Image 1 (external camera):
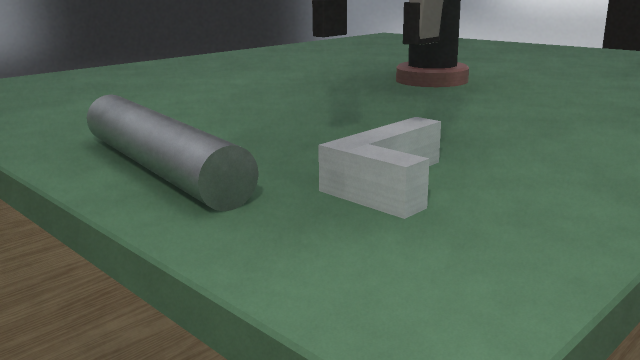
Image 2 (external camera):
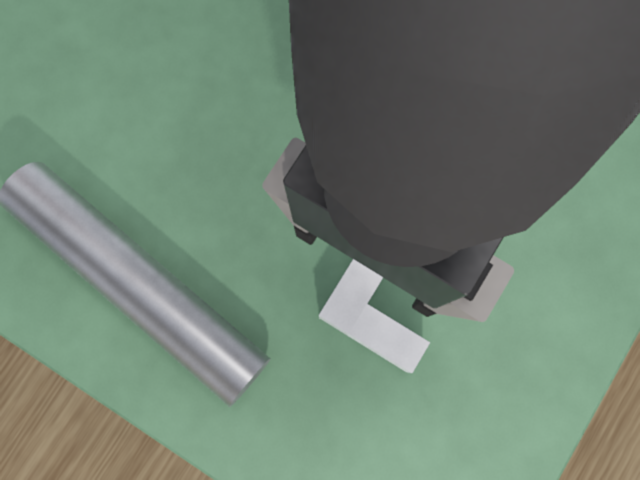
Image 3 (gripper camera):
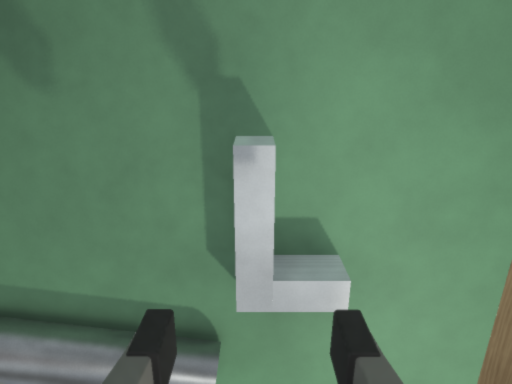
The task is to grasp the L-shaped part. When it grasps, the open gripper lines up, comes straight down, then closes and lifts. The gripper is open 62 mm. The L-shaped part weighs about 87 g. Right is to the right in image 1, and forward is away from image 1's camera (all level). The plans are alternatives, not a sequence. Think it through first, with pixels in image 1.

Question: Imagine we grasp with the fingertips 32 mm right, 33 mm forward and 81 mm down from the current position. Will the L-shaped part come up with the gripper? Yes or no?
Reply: Open fingertips: [378, 142] and [449, 158]
Their height above the table: 11 mm
Way in: clear.
The fingers overlap it by 20 mm from their tips.
Width at the pads: 21 mm
Once gripped, the pads press on it head-on.
Weight: about 87 g
Center of mass: [384, 161], 47 mm horizontally from the middle of where it's gripped
The pads can hold that.
Answer: Yes

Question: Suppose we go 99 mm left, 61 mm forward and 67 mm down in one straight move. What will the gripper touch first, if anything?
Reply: Path of the gripper's tip: [372, 38] to [231, 124]
Height above the table: 92 mm to 25 mm
Nothing is in the way.
Answer: Nothing

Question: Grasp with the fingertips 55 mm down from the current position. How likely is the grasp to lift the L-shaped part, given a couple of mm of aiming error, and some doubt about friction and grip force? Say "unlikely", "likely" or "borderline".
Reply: Open fingertips: [336, 118] and [410, 134]
Their height above the table: 37 mm
Way in: clear.
Between the pads: nothing. They close 7 mm short of it.
Answer: unlikely

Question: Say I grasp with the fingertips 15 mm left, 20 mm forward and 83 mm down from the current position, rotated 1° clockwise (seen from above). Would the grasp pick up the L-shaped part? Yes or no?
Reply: Open fingertips: [316, 150] and [381, 168]
Their height above the table: 9 mm
Way in: a finger hits the L-shaped part at [376, 142].
Answer: No

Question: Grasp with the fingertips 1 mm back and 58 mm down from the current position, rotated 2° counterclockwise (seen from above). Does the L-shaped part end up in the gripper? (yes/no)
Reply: Open fingertips: [334, 123] and [410, 138]
Their height above the table: 34 mm
Way in: clear.
Between the pads: nothing. They close 4 mm short of it.
Answer: no

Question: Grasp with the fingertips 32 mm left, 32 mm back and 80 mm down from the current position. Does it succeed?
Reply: Open fingertips: [287, 169] and [360, 192]
Their height above the table: 12 mm
Way in: a finger hits the L-shaped part at [386, 161].
Answer: No.
